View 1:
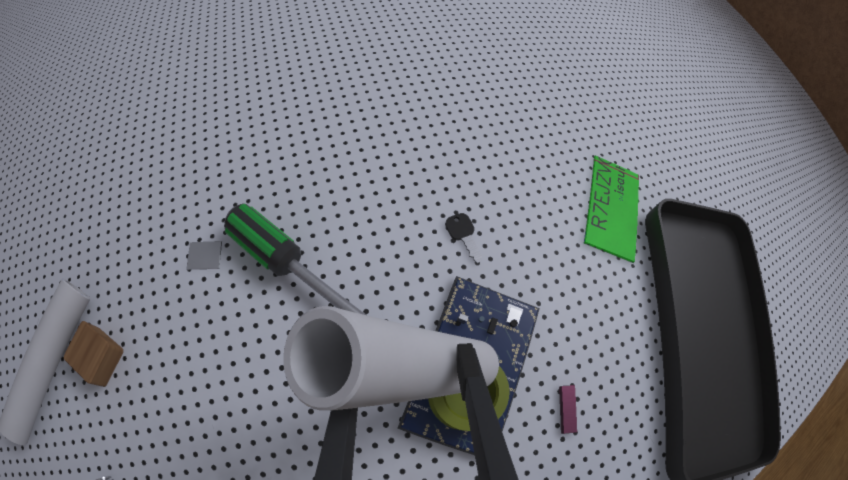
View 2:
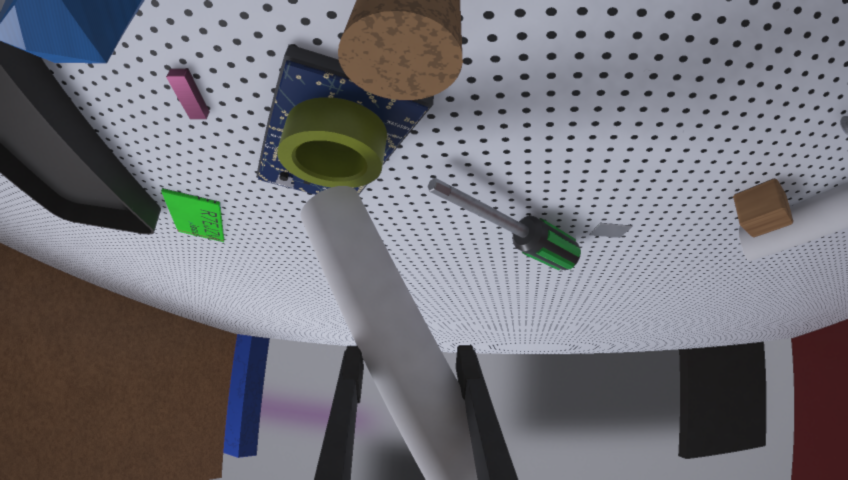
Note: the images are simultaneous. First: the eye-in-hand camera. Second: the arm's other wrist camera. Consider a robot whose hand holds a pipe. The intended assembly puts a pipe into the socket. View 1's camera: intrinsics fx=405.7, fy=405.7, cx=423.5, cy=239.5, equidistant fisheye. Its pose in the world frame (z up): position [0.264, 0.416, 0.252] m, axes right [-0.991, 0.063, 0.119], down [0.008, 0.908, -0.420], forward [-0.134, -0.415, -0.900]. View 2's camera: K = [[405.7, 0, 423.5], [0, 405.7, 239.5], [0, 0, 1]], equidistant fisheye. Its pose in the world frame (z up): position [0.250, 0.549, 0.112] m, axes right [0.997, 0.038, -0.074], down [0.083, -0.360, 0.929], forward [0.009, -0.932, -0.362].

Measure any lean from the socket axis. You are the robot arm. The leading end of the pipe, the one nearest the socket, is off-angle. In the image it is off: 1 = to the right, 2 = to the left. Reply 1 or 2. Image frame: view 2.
2

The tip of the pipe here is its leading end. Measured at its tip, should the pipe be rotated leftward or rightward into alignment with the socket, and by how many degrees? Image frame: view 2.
Rightward, 29°

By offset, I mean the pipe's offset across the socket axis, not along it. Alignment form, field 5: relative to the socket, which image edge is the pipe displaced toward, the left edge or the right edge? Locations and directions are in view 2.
Right edge

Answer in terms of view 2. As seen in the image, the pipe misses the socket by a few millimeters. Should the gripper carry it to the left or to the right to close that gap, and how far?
To the left, 4.1 mm

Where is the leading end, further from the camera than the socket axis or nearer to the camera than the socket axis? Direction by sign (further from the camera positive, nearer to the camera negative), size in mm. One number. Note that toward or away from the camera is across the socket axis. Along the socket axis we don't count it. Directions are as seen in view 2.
+13.1

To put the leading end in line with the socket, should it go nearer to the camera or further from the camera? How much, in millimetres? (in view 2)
13.1 mm nearer

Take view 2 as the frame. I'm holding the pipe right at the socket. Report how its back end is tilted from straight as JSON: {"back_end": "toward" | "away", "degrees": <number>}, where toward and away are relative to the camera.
{"back_end": "toward", "degrees": 14}
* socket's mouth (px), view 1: x=471, y=391
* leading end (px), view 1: x=474, y=365
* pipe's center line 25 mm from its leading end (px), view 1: x=458, y=364
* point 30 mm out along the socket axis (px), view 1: x=485, y=387
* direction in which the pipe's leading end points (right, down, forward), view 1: [0.41, 0.29, 0.86]
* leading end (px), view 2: x=329, y=206
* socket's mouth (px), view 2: x=329, y=162
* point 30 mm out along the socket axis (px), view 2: x=316, y=228
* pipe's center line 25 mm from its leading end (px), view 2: x=352, y=254
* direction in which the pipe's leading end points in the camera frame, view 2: [-0.46, -0.81, 0.37]
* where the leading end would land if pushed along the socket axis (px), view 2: x=335, y=178
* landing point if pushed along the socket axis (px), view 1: x=468, y=368
